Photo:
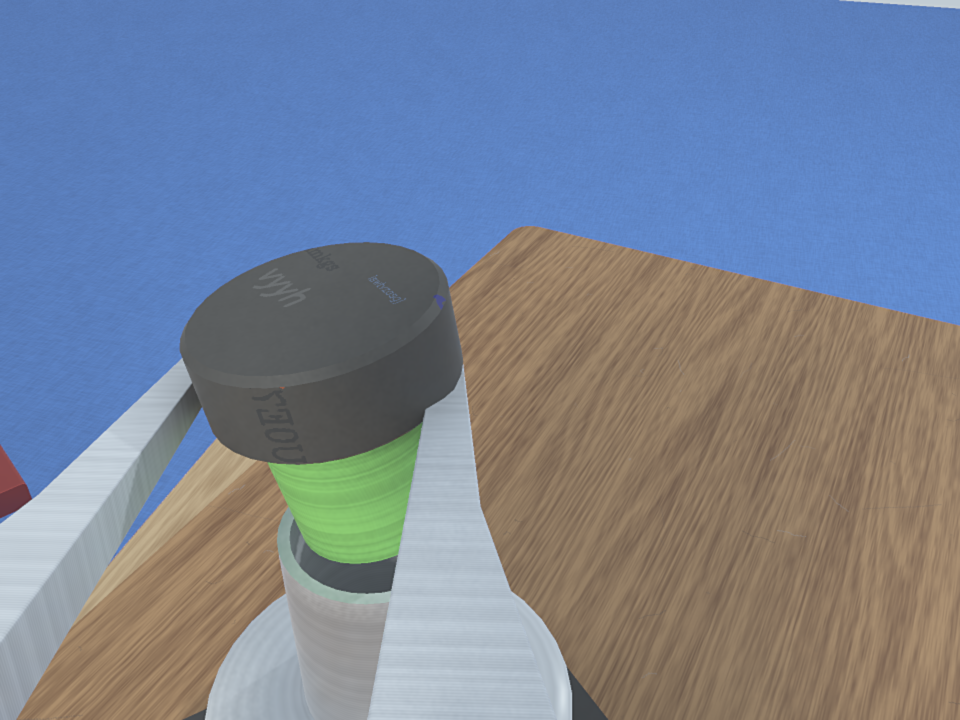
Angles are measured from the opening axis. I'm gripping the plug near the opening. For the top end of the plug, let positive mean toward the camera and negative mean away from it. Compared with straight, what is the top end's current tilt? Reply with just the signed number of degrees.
-3.1
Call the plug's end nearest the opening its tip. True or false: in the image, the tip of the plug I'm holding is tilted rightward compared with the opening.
True
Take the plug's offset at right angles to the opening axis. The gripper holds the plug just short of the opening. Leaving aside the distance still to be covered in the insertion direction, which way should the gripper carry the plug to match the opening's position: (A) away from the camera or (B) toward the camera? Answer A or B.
B
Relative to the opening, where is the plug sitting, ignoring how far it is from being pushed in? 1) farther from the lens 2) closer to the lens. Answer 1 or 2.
1
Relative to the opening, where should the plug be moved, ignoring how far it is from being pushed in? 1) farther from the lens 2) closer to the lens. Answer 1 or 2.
2
